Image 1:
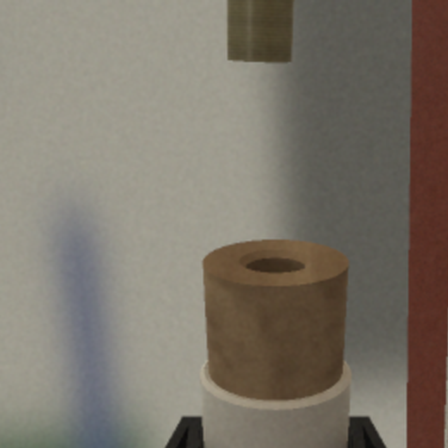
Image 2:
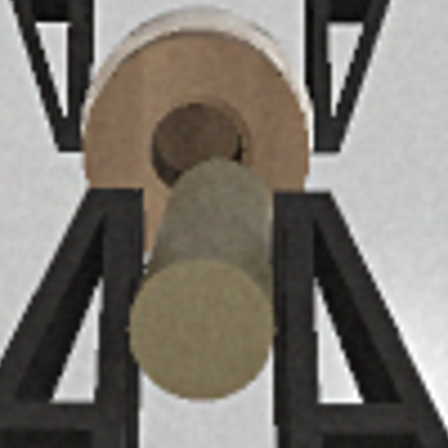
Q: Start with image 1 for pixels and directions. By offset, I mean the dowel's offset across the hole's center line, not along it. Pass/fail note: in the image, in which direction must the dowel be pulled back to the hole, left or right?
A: Right
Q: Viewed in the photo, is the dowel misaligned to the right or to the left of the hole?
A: Left
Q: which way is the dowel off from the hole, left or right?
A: left
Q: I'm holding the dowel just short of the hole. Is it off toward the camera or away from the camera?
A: It's off away from the camera.
